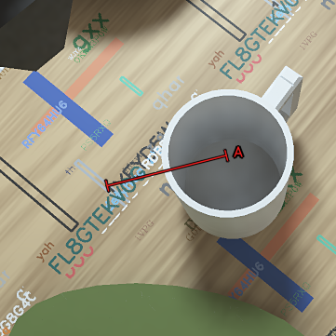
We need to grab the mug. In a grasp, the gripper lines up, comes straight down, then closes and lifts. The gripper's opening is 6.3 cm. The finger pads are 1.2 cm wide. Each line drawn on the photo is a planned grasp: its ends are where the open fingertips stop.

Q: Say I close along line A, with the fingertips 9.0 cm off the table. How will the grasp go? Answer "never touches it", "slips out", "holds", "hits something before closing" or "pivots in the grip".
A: never touches it
